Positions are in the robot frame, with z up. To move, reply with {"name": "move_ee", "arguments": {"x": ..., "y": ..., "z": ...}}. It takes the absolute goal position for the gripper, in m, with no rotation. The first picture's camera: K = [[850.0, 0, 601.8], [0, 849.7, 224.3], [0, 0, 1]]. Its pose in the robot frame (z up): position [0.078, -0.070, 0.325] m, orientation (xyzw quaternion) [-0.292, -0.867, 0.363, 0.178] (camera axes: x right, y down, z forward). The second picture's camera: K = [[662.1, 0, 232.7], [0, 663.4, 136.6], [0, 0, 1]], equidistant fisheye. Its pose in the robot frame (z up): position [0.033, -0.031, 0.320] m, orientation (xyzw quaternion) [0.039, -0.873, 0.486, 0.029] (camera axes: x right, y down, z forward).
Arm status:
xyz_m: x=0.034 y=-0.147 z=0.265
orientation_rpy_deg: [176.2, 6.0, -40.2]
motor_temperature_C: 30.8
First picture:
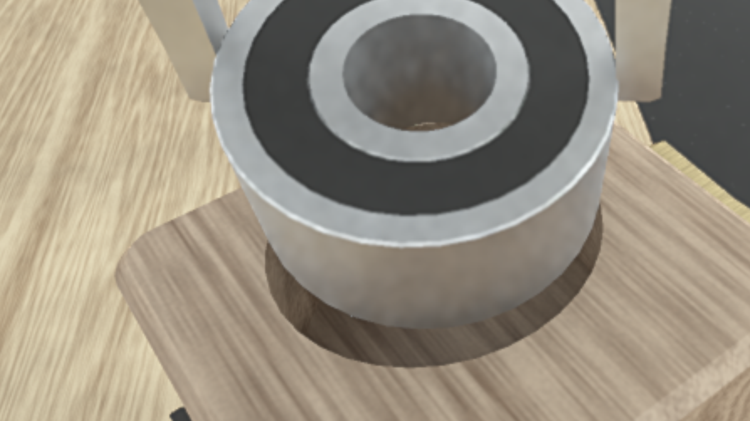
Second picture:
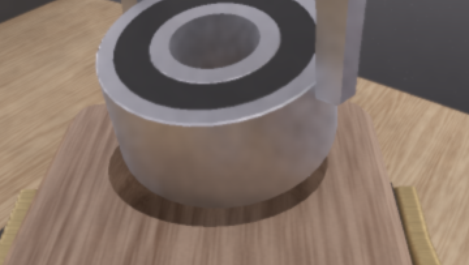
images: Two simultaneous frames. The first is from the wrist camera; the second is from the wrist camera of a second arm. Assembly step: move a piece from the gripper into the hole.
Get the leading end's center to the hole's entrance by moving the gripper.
{"name": "move_ee", "arguments": {"x": 0.035, "y": -0.145, "z": 0.257}}
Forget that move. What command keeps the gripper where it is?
{"name": "move_ee", "arguments": {"x": 0.034, "y": -0.147, "z": 0.265}}
